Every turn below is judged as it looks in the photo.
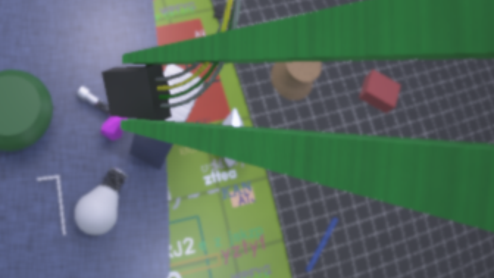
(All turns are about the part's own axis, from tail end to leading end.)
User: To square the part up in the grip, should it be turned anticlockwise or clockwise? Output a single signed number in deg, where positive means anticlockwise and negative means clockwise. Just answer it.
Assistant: -17

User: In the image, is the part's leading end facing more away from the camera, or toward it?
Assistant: away

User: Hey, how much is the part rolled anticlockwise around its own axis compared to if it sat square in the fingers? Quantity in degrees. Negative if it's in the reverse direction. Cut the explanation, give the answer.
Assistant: 17
